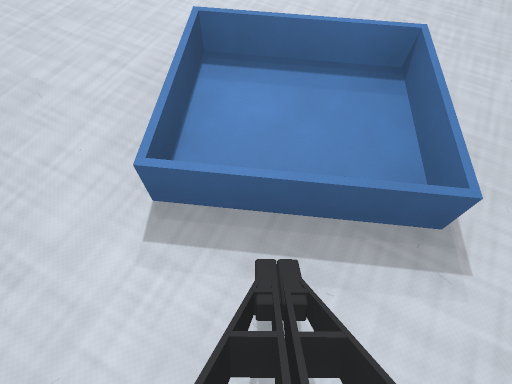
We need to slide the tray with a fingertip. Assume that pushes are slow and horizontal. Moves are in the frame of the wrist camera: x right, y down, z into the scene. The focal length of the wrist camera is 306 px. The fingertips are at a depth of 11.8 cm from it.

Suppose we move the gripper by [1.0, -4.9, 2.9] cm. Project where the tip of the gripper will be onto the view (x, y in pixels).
[293, 150]

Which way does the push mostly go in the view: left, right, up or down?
up

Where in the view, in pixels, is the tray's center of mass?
[300, 112]

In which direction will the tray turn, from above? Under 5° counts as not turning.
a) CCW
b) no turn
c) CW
b

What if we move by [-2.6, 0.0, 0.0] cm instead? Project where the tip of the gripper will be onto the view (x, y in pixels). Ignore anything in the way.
[207, 266]

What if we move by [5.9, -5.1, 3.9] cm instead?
[385, 148]

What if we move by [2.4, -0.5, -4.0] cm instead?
[382, 287]
